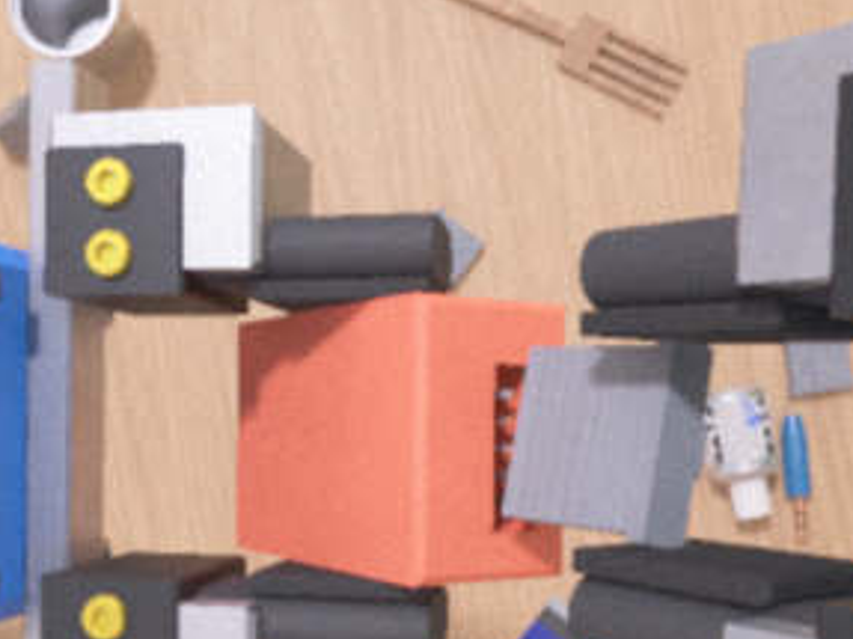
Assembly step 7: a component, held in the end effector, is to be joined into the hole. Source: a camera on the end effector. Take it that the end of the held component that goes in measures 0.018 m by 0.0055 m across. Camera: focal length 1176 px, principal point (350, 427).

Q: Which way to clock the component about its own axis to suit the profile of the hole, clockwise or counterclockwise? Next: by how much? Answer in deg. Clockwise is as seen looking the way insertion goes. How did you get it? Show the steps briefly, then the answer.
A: Across its leading end, its midline runs from (518, 518) to (546, 352)
Matched to the hole, that would run from (529, 519) to (535, 350)
So it's rolled about 11° clockwise
=> Counterclockwise, 11 degrees
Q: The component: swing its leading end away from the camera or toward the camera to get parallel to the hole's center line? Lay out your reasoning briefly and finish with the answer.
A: Leading end at (532, 435)
10 mm back along its center line: (603, 439)
If it were straight, that would be at (596, 436)
The difference has a component of 8.2 px away from the camera
At about 7.65 px/mm, that's 8.2 / 7.65 = 1.1 mm
Its rear end leans asin(1.1 / 10) = 6° that way, so its leading end points toward the camera
=> Away
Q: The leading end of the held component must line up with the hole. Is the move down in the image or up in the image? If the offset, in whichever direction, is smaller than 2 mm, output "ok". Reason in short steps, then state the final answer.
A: Leading end at (532, 435), hole at (516, 448)
Gap along the axis ≈ 4.1 mm
Pushed straight in, it lands at (508, 434)
Its miss has a component of 13.5 px up in the image
Scale that way ≈ 9.11 px/mm
Offset = 13.5 / 9.11 = 1.5 mm
=> ok
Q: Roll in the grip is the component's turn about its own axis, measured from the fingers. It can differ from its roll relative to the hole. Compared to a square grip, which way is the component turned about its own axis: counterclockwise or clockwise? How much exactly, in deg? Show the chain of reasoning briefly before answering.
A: Across its leading end, its midline runs from (518, 518) to (546, 352)
Square in the fingers, that would run from (529, 519) to (535, 350)
So it's rolled about 11° clockwise
=> Clockwise, 11 degrees
